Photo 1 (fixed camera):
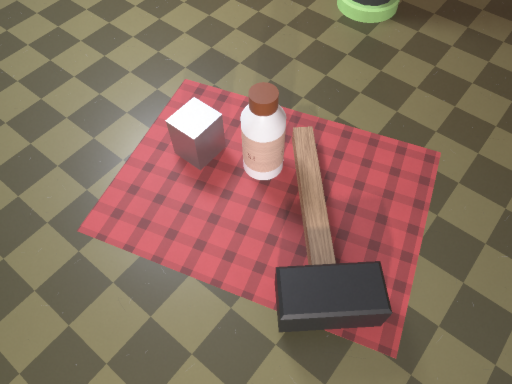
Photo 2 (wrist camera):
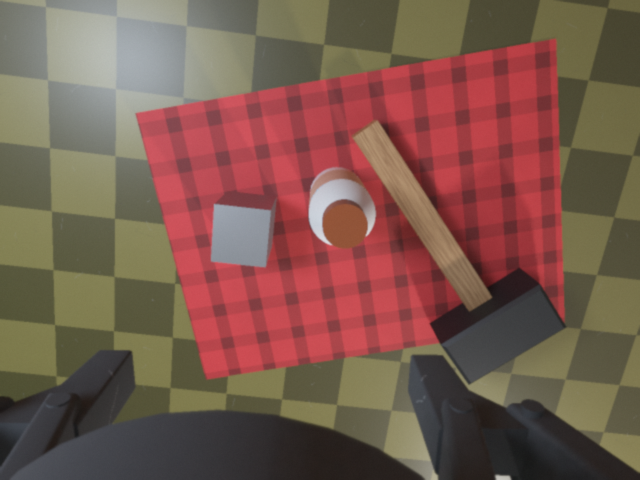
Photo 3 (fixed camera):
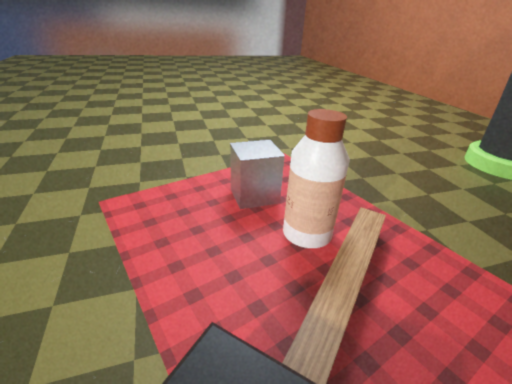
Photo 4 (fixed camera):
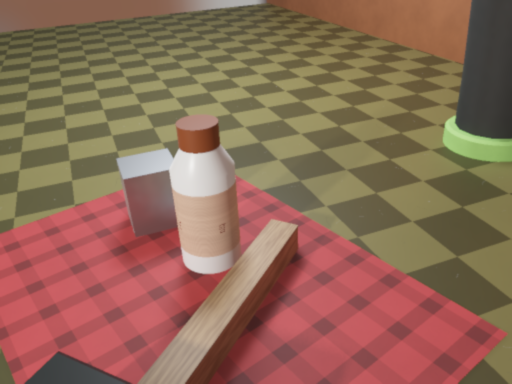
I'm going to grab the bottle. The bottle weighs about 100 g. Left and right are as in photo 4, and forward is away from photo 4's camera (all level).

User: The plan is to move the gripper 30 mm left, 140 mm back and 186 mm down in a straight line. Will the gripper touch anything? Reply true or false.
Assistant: false
